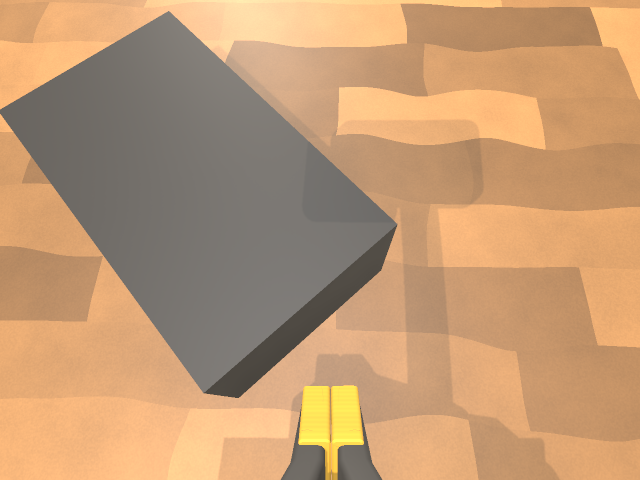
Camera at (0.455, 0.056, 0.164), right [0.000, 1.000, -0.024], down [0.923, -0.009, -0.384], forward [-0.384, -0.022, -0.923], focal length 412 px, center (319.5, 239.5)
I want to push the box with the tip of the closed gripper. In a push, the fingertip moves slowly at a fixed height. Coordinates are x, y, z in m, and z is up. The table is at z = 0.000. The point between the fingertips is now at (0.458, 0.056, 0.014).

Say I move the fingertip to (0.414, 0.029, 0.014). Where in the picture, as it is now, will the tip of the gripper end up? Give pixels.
(256, 292)

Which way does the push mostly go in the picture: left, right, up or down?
up

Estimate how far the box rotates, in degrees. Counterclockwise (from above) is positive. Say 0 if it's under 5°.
0

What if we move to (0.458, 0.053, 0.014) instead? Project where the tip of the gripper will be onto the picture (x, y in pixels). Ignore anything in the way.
(319, 419)

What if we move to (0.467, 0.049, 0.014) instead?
(309, 451)
